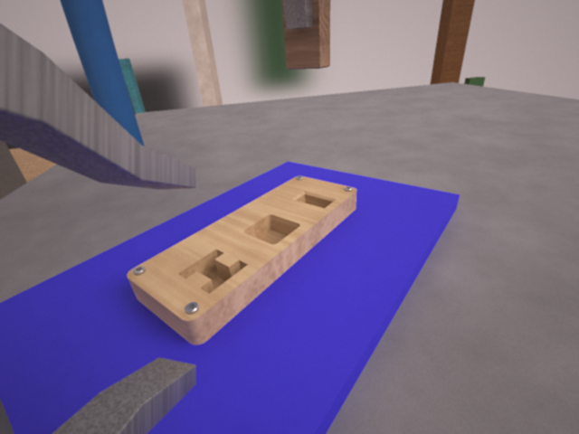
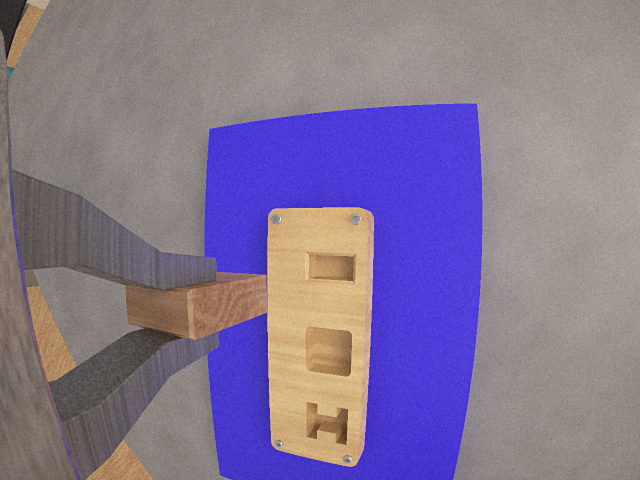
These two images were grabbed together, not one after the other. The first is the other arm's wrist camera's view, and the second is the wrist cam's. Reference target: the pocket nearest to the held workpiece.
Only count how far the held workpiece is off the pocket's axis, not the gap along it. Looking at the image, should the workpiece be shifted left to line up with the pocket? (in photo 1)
No
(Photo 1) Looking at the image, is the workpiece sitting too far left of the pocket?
Yes
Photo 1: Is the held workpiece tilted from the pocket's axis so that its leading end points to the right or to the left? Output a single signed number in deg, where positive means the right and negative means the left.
0
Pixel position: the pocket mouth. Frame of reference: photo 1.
(313,199)
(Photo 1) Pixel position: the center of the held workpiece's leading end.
(308,68)
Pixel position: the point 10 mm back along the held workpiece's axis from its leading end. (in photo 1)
(307,46)
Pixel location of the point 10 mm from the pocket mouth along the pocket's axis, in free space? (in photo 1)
(313,185)
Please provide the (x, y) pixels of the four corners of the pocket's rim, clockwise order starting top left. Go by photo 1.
(294,198), (304,192), (333,199), (323,206)
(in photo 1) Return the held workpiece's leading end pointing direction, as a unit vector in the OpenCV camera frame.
[0.07, 0.87, 0.49]
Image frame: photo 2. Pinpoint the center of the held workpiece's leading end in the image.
(235,290)
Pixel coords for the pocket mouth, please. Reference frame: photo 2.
(329,267)
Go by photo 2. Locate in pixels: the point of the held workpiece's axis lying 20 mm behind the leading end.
(188,301)
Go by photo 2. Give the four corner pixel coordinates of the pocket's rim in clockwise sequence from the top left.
(307,254), (352,256), (352,281), (307,278)
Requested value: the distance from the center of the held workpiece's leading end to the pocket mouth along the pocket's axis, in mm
77.6
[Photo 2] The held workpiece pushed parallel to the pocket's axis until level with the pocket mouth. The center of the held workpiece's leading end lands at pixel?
(327,267)
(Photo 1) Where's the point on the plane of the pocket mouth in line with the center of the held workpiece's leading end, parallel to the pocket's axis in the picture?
(312,198)
